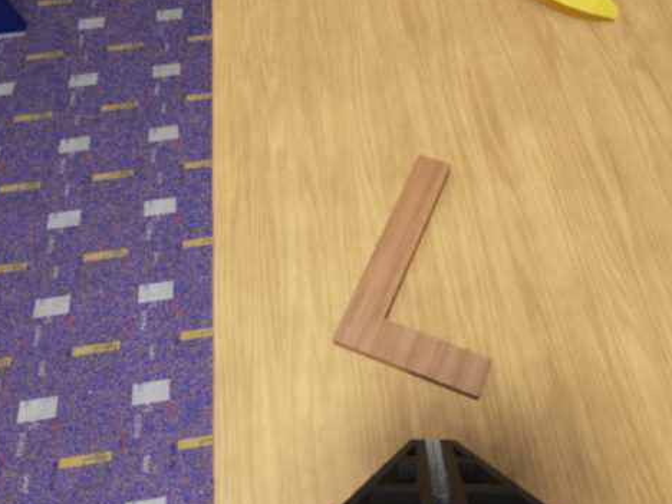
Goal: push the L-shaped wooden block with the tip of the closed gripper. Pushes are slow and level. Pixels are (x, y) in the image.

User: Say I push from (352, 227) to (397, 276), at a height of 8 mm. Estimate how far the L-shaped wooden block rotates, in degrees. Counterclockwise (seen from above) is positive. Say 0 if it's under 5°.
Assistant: 0
